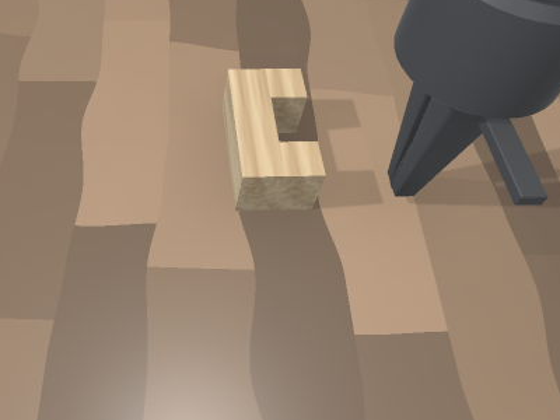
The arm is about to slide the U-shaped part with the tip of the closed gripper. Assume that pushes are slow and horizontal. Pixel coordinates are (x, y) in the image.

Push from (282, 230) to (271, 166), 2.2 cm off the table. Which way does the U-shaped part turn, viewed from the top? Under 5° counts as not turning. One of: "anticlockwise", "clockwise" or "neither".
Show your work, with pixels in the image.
In the image, it goes mostly up.
The center of mass is at (264, 137). Projected to the push's height, it's at (265, 130).
The push's line passes through the center of mass.
Pushing up, through the center of mass, slides it with almost no turn.
Answer: neither
